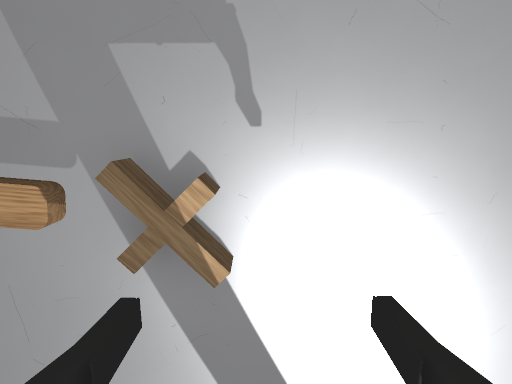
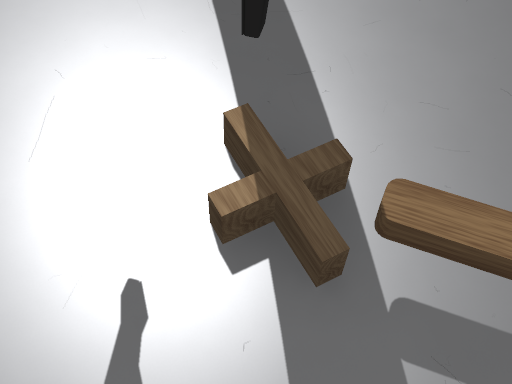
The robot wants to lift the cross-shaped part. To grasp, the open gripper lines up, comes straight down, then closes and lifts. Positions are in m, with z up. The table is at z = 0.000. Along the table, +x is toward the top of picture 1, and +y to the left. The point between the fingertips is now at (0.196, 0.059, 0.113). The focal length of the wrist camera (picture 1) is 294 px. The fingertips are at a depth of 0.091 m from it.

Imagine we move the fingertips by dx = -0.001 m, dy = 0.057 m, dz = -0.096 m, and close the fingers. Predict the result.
It's held firmly, and lifts cleanly.
